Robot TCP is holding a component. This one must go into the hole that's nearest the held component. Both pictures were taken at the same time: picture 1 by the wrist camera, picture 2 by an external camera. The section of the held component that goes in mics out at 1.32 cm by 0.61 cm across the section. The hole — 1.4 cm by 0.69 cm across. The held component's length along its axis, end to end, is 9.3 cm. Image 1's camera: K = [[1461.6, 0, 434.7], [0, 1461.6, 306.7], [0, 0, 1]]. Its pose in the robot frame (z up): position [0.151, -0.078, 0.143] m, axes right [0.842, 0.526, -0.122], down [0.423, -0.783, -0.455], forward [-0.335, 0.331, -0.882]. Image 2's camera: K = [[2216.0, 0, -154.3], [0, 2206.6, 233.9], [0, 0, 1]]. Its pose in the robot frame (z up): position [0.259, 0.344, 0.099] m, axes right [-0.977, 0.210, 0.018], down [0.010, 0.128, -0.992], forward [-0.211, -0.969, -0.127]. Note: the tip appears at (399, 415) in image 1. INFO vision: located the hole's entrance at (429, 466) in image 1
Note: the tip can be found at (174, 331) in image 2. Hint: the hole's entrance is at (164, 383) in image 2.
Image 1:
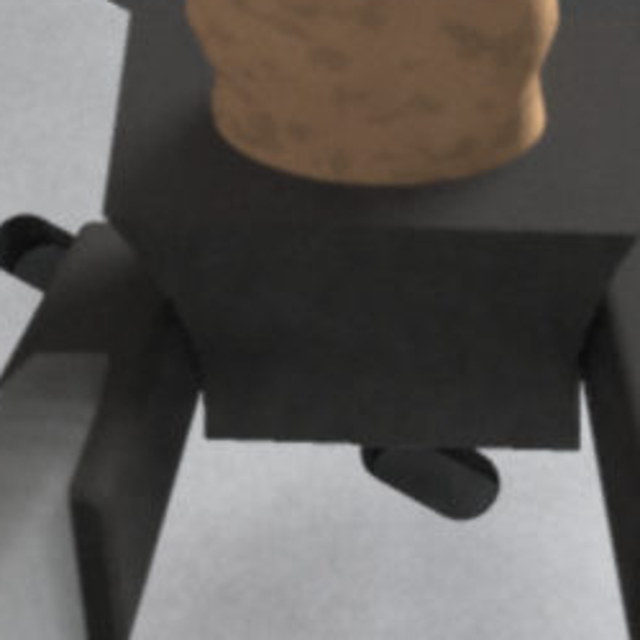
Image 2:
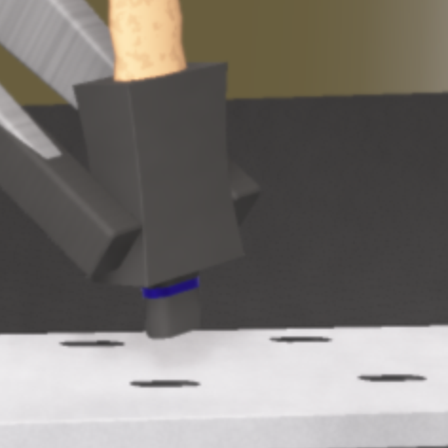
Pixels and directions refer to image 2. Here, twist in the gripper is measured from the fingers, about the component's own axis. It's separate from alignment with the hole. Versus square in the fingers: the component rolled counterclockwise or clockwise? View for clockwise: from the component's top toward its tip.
Clockwise
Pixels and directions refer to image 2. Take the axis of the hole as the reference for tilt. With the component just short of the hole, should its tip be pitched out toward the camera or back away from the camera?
Out toward the camera
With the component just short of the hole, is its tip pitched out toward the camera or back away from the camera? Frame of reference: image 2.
Back away from the camera
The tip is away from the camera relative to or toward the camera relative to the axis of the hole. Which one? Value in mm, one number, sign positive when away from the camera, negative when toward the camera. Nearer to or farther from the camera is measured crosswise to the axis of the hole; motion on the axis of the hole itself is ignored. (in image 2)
1
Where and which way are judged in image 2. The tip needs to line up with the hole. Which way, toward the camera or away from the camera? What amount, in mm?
1 mm toward
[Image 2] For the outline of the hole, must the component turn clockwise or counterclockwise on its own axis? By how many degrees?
30° clockwise
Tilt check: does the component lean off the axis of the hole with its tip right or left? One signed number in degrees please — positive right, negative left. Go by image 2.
7
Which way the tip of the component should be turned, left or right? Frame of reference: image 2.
It should be turned to the left.
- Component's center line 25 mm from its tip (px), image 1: (391, 296)
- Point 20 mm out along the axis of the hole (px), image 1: (397, 375)
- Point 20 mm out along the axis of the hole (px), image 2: (168, 279)
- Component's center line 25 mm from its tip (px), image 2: (162, 201)
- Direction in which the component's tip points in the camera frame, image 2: [0.12, 0.98, 0.16]
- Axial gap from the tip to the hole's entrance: 10 mm
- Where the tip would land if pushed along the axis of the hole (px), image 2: (173, 383)
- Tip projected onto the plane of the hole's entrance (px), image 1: (414, 457)
